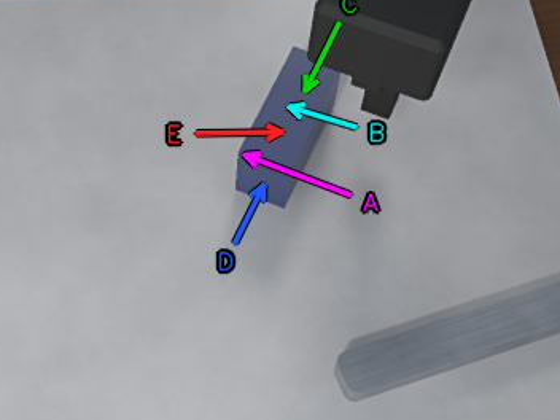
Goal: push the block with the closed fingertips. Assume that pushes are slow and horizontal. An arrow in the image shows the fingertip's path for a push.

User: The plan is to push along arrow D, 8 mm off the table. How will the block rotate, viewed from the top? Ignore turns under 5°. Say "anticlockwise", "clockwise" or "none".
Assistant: none
